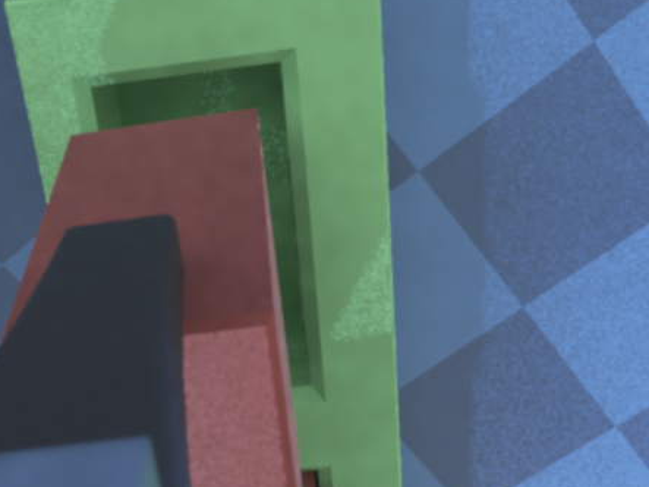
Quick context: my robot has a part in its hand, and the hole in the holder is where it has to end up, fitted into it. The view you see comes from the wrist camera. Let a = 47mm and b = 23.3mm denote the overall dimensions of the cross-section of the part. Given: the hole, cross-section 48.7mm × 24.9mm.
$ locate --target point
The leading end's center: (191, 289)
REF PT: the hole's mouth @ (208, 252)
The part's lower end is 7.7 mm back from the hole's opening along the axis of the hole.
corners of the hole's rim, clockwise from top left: (88, 91), (281, 65), (311, 392), (147, 409)
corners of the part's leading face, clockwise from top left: (79, 138), (250, 113), (289, 421), (142, 438)
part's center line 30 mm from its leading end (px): (186, 407)
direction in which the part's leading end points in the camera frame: [0.03, -0.54, 0.84]
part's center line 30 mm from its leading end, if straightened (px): (186, 407)
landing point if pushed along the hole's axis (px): (193, 265)
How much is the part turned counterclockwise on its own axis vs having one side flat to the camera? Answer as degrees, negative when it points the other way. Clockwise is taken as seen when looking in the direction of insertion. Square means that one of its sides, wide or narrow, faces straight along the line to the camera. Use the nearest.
11
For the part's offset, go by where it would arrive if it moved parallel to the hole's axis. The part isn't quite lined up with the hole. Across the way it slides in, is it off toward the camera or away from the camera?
away
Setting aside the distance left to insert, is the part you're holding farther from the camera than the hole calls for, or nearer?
Farther
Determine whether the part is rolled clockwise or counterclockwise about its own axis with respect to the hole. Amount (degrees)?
counterclockwise, 1 deg
